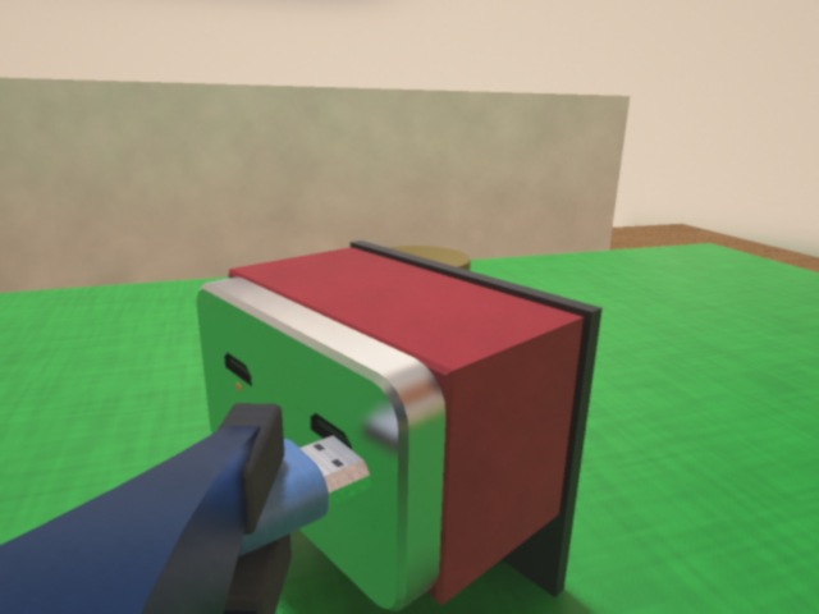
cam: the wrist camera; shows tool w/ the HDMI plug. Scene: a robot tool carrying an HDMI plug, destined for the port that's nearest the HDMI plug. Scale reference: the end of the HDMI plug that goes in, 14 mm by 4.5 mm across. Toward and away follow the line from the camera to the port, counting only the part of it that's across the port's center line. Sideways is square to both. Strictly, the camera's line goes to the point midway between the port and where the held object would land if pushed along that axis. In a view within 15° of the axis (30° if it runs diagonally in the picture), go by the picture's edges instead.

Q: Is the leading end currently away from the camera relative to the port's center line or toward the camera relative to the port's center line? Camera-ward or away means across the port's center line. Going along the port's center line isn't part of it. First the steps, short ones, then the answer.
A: Leading end at [348, 457], port at [330, 433]
Gap along the axis ≈ 4.3 mm
Pushed straight in, it lands at [367, 448]
Its miss has a component of 28.8 px toward the camera
Scale that way ≈ 2.61 px/mm
Offset = 28.8 / 2.61 = 11.0 mm
Answer: toward
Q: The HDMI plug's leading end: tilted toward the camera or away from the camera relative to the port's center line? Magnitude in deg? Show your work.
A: Leading end at [348, 457]
10 mm back along its center line: [299, 478]
If it were straight, that would be at [301, 480]
The difference has a component of 1.0 px away from the camera
At about 2.52 px/mm, that's 1.0 / 2.52 = 0.4 mm
Its back end leans asin(0.4 / 10) = 2° that way, so its leading end points toward the camera
Answer: toward, 2 deg
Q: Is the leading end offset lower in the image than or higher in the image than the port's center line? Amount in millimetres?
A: lower, 5.6 mm
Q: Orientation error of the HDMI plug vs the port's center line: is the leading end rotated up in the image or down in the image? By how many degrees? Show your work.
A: Leading end at [348, 457]
10 mm back along its center line: [299, 478]
If it were straight, that would be at [301, 480]
The difference has a component of 2.7 px up in the image
At about 6.02 px/mm, that's 2.7 / 6.02 = 0.4 mm
Its back end leans asin(0.4 / 10) = 2° that way, so its leading end points down in the image
Answer: down, 2 deg
